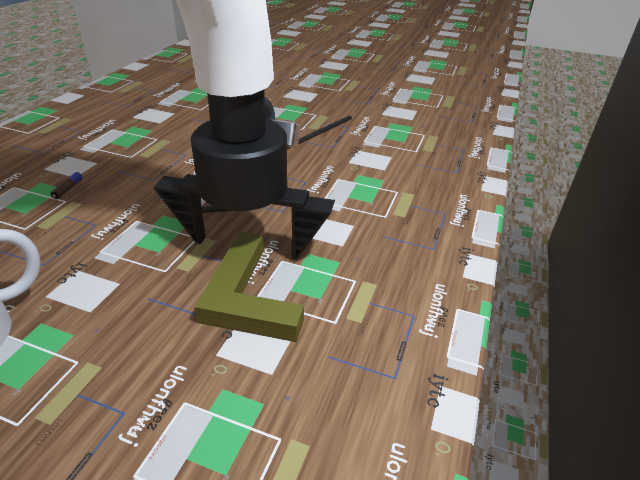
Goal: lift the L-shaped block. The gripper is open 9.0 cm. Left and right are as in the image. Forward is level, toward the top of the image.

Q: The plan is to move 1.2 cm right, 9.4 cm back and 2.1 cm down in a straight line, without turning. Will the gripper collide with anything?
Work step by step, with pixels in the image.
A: Path of the gripper's tip: [247, 247] to [250, 336]
Height above the table: 0.4 cm to -1.7 cm
After 1.9 cm, a finger hits the table at [199, 259].
Answer: Yes.
